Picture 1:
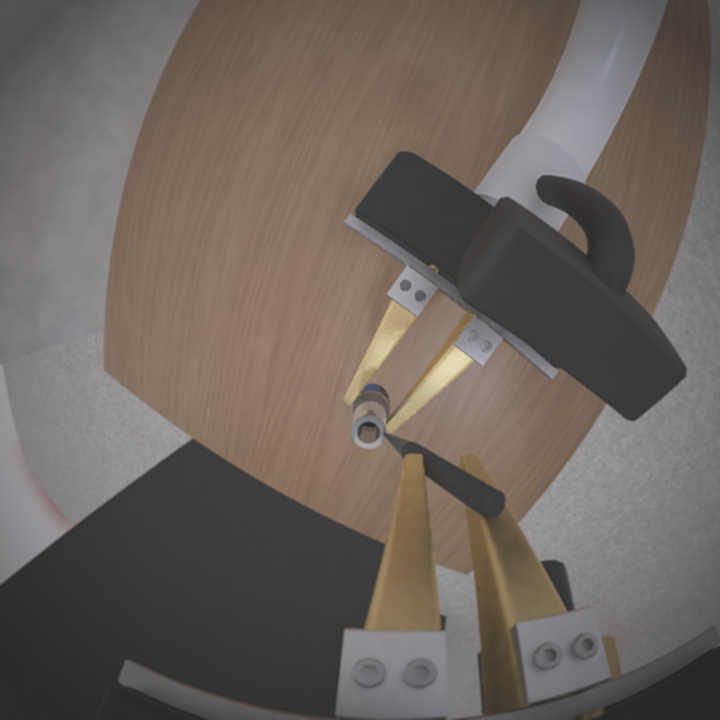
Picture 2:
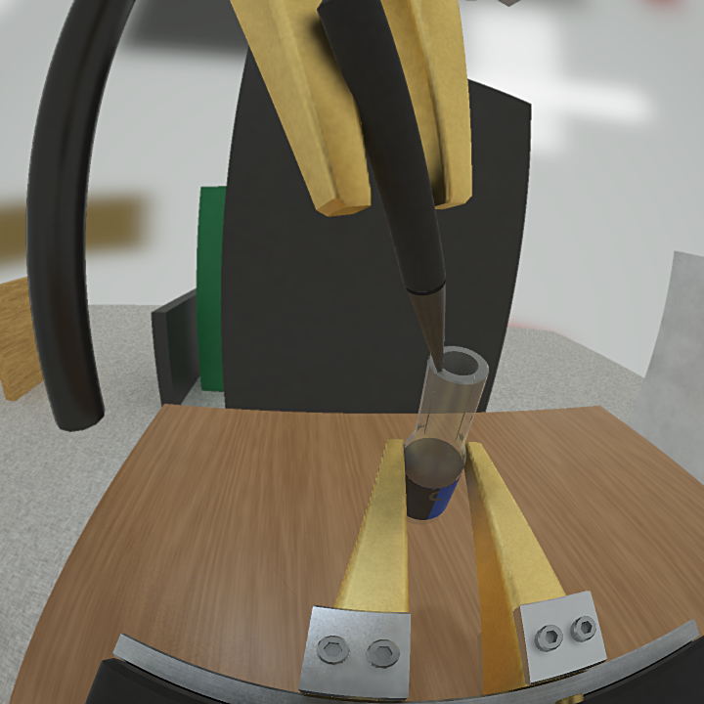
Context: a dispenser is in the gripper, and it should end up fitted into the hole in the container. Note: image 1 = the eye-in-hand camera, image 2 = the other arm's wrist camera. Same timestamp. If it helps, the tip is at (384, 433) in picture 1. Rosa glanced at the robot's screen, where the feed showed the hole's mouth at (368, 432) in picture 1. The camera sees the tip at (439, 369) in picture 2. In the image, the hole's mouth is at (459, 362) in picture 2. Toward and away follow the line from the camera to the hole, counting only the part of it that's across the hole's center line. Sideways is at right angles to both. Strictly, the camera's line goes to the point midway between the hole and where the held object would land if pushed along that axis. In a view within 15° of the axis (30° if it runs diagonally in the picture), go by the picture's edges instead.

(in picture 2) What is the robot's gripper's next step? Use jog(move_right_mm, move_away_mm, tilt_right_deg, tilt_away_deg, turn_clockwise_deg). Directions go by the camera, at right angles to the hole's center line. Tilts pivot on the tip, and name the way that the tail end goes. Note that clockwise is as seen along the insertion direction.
jog(4.1, 4.9, 11, 18, 0)
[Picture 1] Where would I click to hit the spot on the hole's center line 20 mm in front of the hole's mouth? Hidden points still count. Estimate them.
(366, 450)
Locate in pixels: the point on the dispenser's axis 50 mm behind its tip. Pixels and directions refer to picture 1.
(450, 477)
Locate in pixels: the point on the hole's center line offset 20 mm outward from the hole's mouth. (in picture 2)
(475, 284)
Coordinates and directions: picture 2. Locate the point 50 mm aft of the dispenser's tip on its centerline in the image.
(391, 138)
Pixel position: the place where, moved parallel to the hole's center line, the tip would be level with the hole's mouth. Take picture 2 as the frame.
(439, 371)
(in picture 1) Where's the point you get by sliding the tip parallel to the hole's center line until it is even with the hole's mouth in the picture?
(384, 433)
